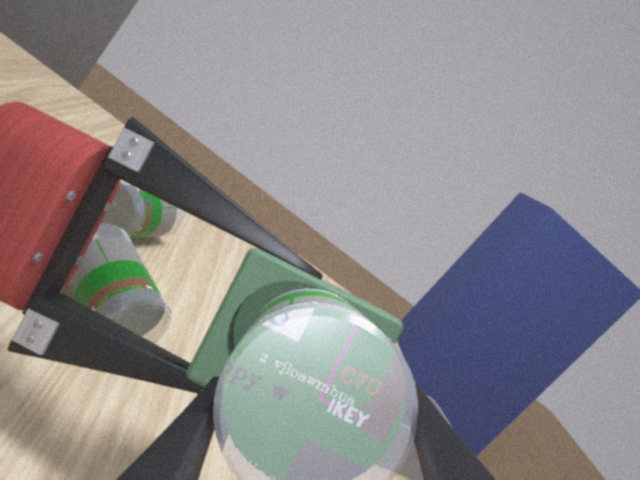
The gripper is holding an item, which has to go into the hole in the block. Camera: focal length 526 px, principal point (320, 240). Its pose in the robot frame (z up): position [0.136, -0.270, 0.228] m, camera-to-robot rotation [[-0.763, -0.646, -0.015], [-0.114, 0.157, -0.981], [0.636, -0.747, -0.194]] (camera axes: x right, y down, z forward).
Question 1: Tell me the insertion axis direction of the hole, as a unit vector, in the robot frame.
[0.00, -0.97, -0.25]
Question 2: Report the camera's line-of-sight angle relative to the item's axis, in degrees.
10
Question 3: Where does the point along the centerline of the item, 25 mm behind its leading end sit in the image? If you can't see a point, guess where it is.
(310, 363)
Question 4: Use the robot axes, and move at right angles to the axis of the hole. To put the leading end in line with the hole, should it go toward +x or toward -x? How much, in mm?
7 mm +x
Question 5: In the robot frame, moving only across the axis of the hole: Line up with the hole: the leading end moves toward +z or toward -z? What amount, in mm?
5 mm -z
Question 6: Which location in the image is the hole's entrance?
(288, 342)
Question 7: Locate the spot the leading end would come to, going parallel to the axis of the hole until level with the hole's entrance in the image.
(307, 342)
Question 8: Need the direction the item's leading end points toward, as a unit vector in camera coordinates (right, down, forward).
[-0.05, 0.03, 1.00]
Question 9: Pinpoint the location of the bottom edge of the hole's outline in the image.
(288, 404)
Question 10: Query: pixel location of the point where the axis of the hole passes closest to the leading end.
(288, 351)
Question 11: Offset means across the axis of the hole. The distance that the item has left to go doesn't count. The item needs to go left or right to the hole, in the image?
Left
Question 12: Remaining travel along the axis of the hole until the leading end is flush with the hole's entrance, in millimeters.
Unclear when looking along the axis: about 13 to 40 mm. A look from the side would help.
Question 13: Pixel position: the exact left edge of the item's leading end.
(249, 352)
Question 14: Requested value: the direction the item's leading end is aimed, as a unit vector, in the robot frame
[0.00, -0.97, -0.25]
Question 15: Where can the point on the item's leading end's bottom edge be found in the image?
(308, 410)
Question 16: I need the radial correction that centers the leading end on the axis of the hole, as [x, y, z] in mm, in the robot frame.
[6.9, 1.3, -5.3]
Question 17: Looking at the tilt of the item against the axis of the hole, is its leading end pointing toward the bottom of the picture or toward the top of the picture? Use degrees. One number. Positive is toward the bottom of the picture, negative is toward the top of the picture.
0
